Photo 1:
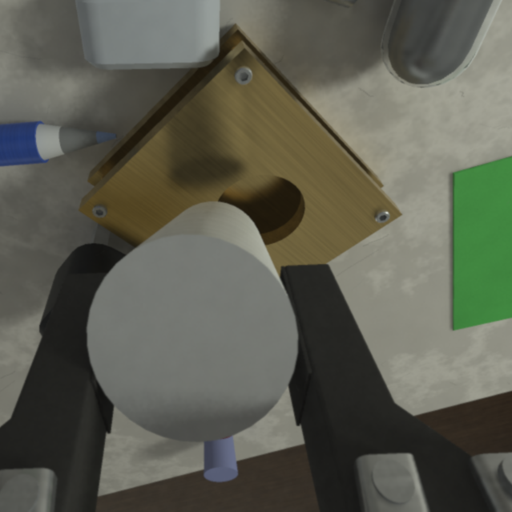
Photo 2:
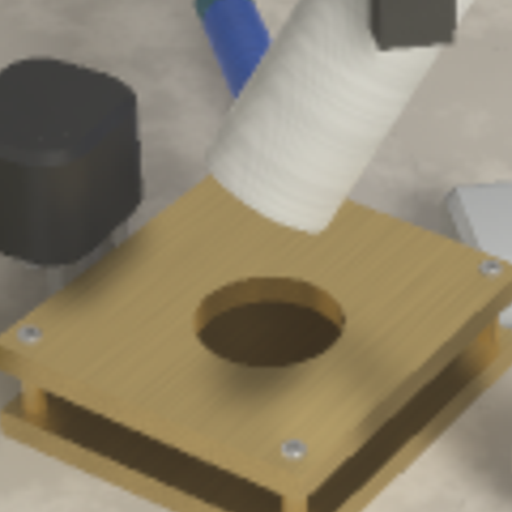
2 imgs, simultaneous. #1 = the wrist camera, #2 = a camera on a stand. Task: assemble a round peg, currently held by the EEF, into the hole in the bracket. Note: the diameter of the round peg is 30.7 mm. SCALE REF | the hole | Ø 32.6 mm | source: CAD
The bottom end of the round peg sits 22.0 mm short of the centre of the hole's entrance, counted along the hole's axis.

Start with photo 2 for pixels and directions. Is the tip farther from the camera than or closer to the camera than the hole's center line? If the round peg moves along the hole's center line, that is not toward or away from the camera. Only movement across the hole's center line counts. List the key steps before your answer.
Photo 2: tip at [266, 188], hole at [269, 320]
Photo 1: tip at [213, 249], hole at [259, 212]
Let g be the gap along the axis, d the offset away from photo 2's camera, and s the offset to the right in photo 2
s ≈ 0.0 mm
In photo 2 it looks 28.5 mm out along the axis: 0.8 g + 0.6 d = 28.5
In photo 1 it looks -16.8 mm across the axis (right is positive): -0.92 d + 0.39 s = -16.8
Solving: g = 21.9 mm, d = 18.3 mm
=> Farther
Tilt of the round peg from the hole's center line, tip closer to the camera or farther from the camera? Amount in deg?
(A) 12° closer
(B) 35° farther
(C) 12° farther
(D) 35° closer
A
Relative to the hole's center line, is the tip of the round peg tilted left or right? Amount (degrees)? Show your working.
Tip at [266, 188]
30 mm back along its center line: [337, 75]
If it were straight, that would be at [263, 69]
The difference has a component of 74.8 px right
At about 4.78 px/mm, that's 74.8 / 4.78 = 15.6 mm
Its rear end leans asin(15.6 / 30) = 31° that way, so its tip points left
=> Left, 31°
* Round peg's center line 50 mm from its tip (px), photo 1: [202, 292]
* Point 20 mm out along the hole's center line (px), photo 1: [268, 250]
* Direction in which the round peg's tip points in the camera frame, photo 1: [0.08, -0.07, 0.99]
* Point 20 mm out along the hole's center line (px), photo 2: [267, 245]
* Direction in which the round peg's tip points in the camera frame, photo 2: [-0.55, 0.78, 0.31]
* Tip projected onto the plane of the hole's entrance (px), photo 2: [267, 270]
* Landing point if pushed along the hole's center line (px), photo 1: [209, 207]
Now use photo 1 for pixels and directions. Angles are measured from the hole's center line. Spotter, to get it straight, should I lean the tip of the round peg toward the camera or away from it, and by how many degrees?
Toward the camera, 34°
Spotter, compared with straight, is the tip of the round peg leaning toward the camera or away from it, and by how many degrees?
Away from the camera, 34°
